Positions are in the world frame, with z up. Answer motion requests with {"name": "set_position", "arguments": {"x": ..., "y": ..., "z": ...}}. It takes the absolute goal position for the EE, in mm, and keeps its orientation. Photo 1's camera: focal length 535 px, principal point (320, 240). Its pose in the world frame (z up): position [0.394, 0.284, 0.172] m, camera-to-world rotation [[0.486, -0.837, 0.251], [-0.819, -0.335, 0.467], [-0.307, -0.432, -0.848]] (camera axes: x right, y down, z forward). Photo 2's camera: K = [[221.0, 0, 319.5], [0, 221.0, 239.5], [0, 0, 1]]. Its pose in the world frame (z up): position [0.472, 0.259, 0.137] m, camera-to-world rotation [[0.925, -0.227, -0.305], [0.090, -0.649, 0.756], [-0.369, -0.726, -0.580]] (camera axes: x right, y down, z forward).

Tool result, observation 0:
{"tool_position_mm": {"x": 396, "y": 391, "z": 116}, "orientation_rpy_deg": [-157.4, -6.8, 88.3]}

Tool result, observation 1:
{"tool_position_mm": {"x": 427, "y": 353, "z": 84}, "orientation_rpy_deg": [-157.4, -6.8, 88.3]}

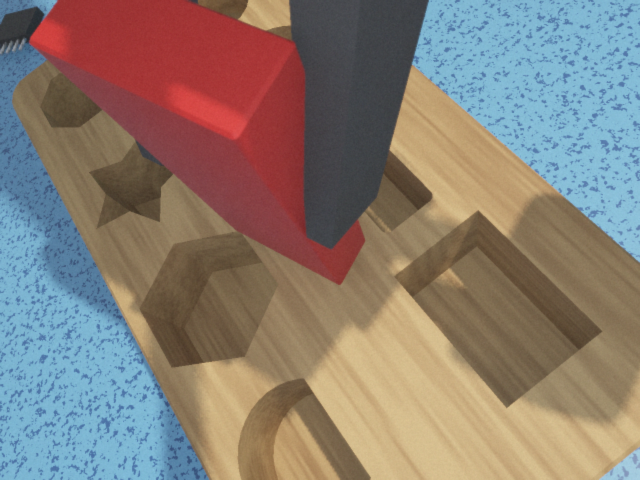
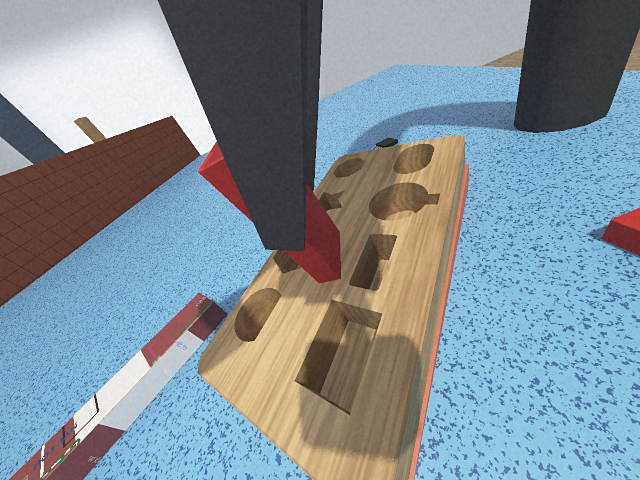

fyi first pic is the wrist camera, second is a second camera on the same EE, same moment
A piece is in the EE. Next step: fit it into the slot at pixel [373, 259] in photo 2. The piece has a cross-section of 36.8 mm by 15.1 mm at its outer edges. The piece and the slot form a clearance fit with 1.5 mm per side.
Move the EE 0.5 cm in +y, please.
{"name": "set_position", "arguments": {"x": 427, "y": 358, "z": 84}}
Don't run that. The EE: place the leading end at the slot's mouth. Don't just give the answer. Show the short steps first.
Now at {"x": 427, "y": 353, "z": 84}
Move by {"x": 27, "y": -8, "z": -2}
x: 427 + 27 = 454
y: 353 - 8 = 345
z: 84 - 2 = 82
Answer: {"name": "set_position", "arguments": {"x": 454, "y": 345, "z": 82}}
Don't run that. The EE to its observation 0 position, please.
{"name": "set_position", "arguments": {"x": 396, "y": 391, "z": 116}}
